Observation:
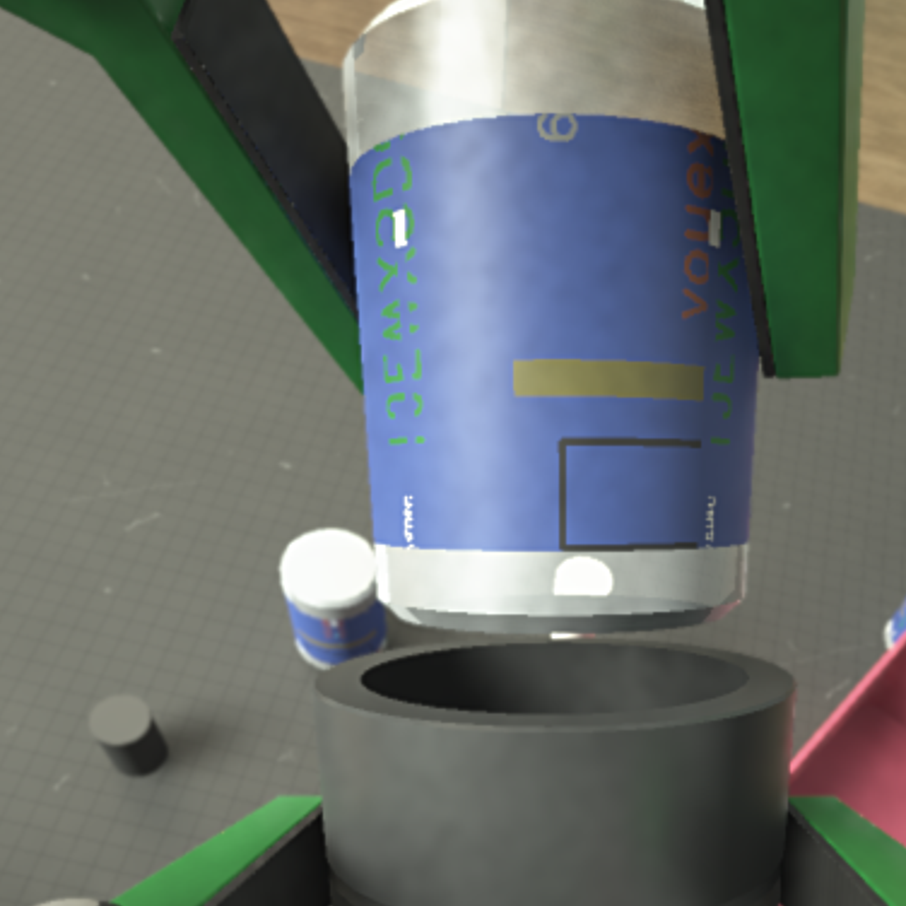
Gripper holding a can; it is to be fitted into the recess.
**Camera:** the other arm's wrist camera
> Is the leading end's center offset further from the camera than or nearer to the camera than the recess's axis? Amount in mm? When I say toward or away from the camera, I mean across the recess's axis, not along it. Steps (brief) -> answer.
Leading end at (562, 611), recess at (555, 671)
Gap along the axis ≈ 6.4 mm
Pushed straight in, it lands at (562, 667)
Its miss has a component of 3.8 px further from the camera
Scale that way ≈ 1.59 px/mm
Offset = 3.8 / 1.59 = 2.4 mm
Final answer: 2.4 mm further
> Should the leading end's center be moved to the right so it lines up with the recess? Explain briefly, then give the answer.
Leading end at (562, 611), recess at (555, 671)
Gap along the axis ≈ 6.4 mm
Pushed straight in, it lands at (562, 667)
Its miss has a component of 7.6 px to the right
Scale that way ≈ 8.85 px/mm
Offset = 7.6 / 8.85 = 0.9 mm
Final answer: No
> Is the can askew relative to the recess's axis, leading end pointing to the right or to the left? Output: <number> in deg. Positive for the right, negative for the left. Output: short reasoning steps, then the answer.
Leading end at (562, 611)
50 mm back along its center line: (559, 71)
If it were straight, that would be at (559, 71)
The difference has a component of 0.0 px to the right
At about 10.61 px/mm, that's 0.0 / 10.61 = 0.0 mm
Its rear end leans asin(0.0 / 50) = 0° that way
Final answer: 0
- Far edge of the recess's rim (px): (555, 642)
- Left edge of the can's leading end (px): (401, 611)
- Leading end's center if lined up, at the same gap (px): (554, 613)
